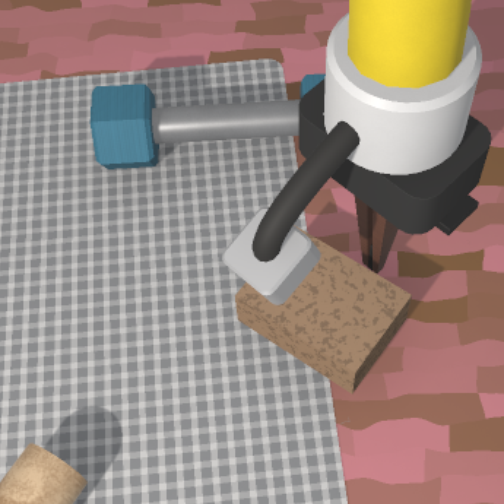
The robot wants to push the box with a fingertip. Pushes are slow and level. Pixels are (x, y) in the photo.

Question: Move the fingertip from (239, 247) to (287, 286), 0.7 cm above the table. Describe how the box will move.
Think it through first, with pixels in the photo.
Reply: In the photo, it goes mostly right.
The center of mass is at (322, 307). Projected to the push's height, it's at (322, 314).
The push's line passes through the center of mass.
Pushing right, through the center of mass, slides it with almost no turn.
Answer: It slides along with almost no turn.
